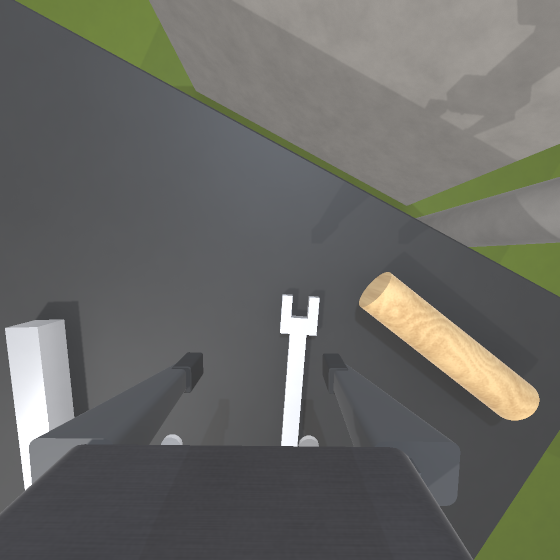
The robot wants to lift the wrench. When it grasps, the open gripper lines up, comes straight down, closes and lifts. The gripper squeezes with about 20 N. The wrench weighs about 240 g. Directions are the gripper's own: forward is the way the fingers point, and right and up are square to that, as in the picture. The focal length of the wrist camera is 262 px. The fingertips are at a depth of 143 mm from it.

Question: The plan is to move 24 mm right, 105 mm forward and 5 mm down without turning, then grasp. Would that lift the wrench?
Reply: Yes

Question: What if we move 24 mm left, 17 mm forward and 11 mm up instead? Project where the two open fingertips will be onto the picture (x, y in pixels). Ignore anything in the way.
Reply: [172, 333] and [279, 334]

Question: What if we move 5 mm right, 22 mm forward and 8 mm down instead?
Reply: [221, 361] and [325, 362]

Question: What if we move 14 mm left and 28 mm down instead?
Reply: [178, 412] and [295, 413]

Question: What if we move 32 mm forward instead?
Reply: [217, 344] and [314, 344]
